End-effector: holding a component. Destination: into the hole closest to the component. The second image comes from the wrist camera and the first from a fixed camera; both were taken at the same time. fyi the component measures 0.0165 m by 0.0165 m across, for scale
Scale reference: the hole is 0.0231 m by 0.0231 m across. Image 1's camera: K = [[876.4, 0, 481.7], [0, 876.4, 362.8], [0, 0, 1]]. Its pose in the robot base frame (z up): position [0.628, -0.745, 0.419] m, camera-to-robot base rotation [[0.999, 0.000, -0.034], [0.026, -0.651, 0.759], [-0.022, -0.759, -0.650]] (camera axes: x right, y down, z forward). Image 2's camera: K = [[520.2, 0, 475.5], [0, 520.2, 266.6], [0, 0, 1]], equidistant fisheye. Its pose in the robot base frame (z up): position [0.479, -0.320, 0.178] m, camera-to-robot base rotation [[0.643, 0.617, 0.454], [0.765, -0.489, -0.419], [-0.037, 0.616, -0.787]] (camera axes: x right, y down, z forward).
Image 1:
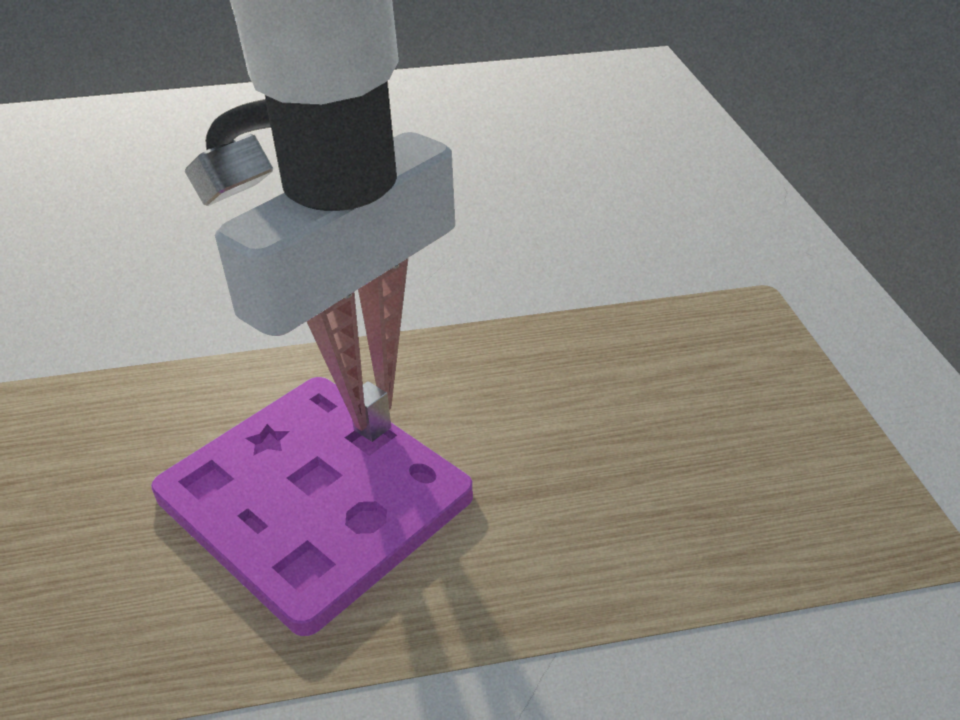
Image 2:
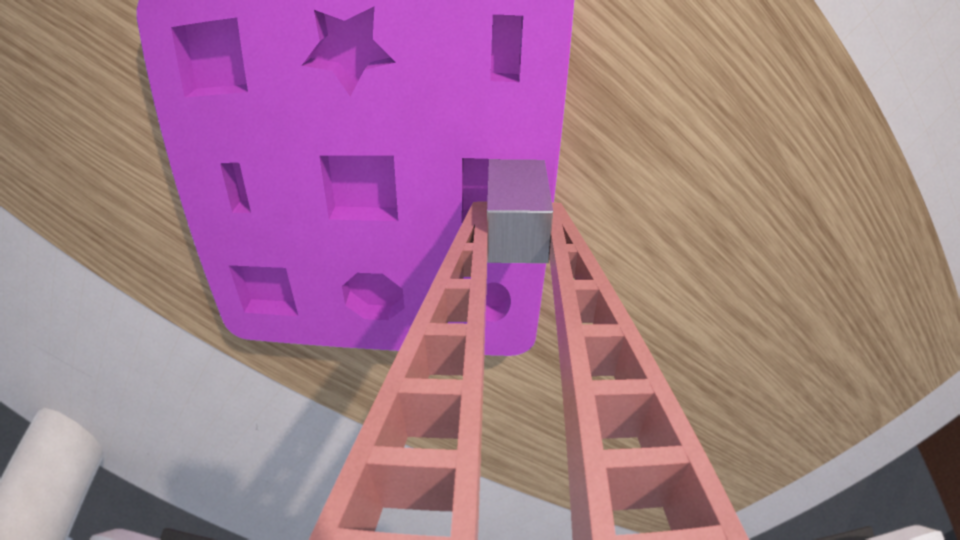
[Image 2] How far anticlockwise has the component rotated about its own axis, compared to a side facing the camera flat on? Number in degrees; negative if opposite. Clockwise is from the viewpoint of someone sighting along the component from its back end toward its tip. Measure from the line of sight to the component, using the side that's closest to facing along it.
-4
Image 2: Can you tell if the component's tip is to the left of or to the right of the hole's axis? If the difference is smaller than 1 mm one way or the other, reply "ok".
right
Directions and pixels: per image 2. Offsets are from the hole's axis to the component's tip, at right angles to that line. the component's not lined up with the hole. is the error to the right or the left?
to the right
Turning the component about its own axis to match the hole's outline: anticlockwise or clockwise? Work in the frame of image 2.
clockwise
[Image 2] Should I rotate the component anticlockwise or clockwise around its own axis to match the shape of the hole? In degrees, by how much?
clockwise, 2°
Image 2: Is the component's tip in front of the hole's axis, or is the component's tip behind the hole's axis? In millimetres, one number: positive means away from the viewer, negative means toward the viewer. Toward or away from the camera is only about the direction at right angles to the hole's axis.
-3.4
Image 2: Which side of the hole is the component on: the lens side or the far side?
the lens side
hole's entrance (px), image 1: (370,436)
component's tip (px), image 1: (372,429)
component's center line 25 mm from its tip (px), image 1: (368,399)
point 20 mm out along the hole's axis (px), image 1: (367,412)
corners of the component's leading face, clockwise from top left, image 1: (353,430), (373,415), (391,427), (372,442)
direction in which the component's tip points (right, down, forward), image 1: [0.02, 0.76, 0.65]
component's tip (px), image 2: (516,183)
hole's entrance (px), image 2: (499,192)
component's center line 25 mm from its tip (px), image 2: (518,228)
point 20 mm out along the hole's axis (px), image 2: (499,229)
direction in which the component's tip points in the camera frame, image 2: [0.04, -0.62, 0.79]
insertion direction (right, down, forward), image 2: [0.04, -0.62, 0.79]
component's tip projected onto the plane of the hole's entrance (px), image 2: (516,182)
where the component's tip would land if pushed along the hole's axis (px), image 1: (372,429)
